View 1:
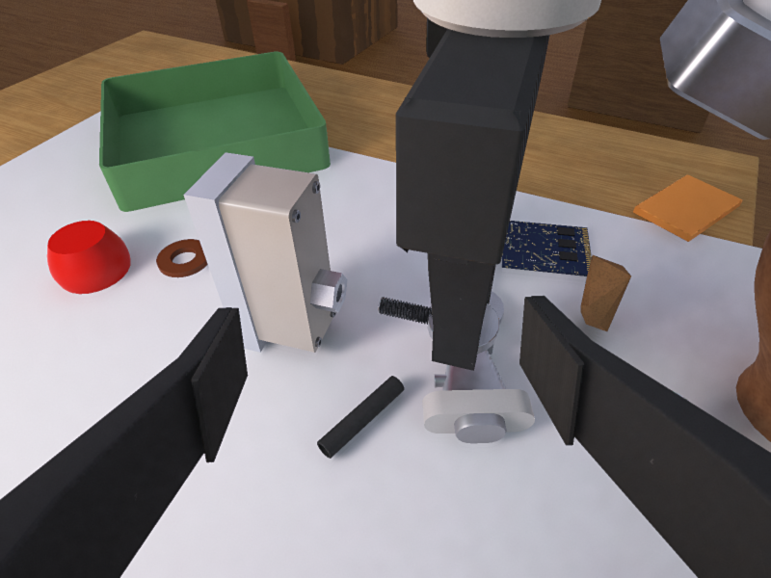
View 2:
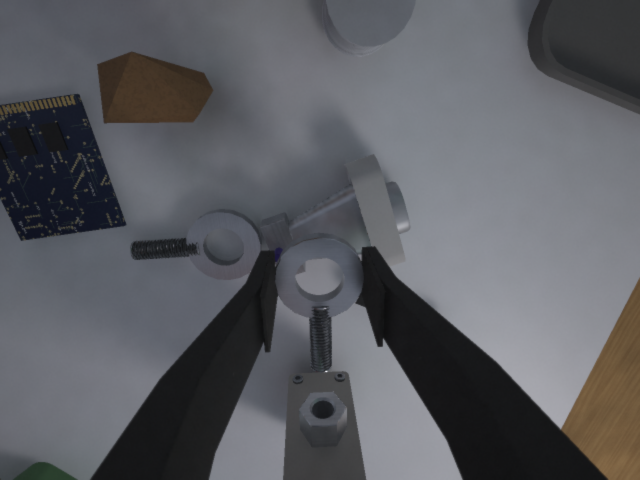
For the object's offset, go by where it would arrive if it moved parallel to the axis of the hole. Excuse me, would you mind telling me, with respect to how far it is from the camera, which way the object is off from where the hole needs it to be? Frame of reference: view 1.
Too far from the camera
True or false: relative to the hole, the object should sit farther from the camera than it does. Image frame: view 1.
False
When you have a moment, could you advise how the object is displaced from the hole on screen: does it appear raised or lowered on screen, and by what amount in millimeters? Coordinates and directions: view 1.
Lowered, 1.8 mm
